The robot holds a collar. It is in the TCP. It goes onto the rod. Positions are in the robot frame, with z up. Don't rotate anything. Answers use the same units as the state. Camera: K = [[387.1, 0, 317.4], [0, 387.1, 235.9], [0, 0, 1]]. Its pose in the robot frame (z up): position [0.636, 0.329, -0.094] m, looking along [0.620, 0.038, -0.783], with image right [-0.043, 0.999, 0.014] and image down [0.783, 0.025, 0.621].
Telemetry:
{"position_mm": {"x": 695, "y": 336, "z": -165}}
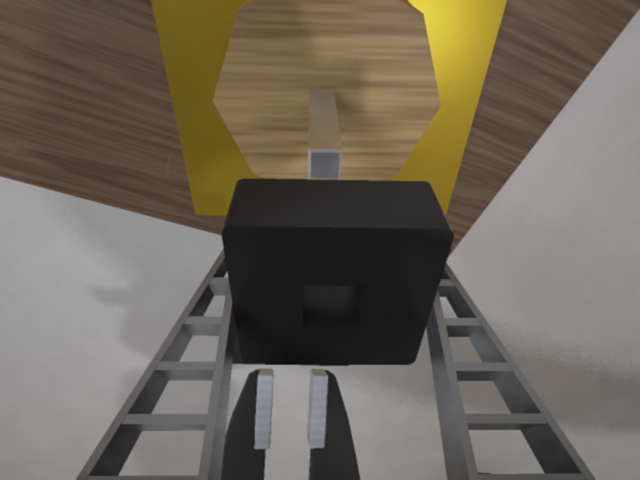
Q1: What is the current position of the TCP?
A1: {"x": 695, "y": 336, "z": -165}

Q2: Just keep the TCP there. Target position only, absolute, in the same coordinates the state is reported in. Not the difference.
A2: {"x": 695, "y": 336, "z": -165}

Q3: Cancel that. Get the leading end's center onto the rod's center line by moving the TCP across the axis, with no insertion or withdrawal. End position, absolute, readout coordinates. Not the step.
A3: {"x": 695, "y": 336, "z": -165}
